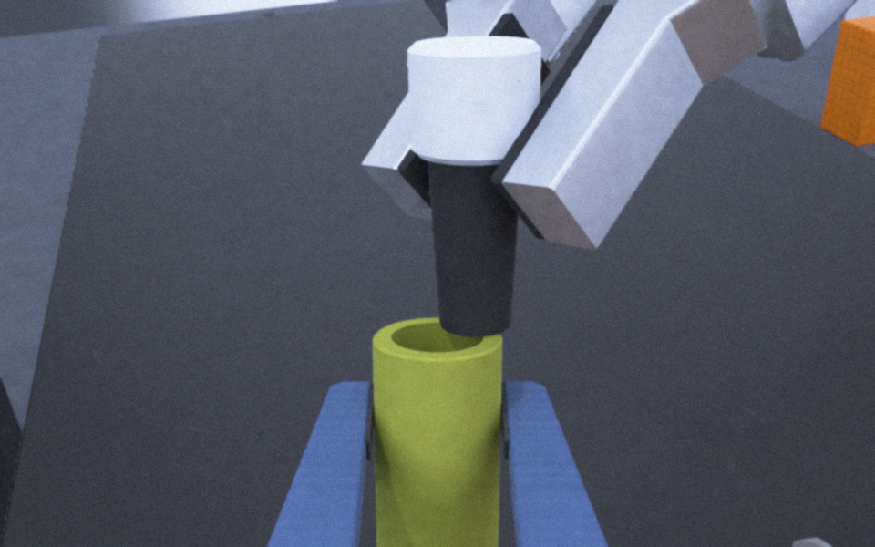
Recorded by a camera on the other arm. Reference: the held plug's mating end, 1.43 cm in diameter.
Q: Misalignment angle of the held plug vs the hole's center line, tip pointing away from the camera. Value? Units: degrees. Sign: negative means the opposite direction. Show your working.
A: If it were straight, the held plug would be seen about 72° from end-on
It's seen about 66° from end-on
Its rear end leans 72 - 66 = 6° towards the camera, so its tip points away from the camera
Answer: 6

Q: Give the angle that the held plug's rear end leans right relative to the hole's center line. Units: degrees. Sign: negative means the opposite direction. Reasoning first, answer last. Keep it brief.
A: Tip at (475, 322)
30 mm back along its center line: (474, 145)
If it were straight, that would be at (477, 142)
The difference has a component of 3.1 px left
At about 6.35 px/mm, that's 3.1 / 6.35 = 0.5 mm
Its rear end leans asin(0.5 / 30) = 1° that way, so its tip points right
Answer: -1

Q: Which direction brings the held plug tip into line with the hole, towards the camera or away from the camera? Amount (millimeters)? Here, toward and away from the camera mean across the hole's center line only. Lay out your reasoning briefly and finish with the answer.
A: Tip at (475, 322), hole at (437, 336)
Gap along the axis ≈ 0.8 mm
Pushed straight in, it lands at (475, 326)
Its miss has a component of 10.1 px away from the camera
Scale that way ≈ 1.91 px/mm
Offset = 10.1 / 1.91 = 5.3 mm
Answer: towards, 5.3 mm
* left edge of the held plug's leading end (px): (439, 322)
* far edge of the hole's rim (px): (438, 322)
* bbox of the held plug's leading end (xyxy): [440, 308, 510, 337]
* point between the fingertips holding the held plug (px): (468, 203)
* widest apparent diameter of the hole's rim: 92 px
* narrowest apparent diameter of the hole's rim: 30 px
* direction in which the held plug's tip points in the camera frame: [0.02, 0.94, 0.35]
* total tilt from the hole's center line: 6 degrees
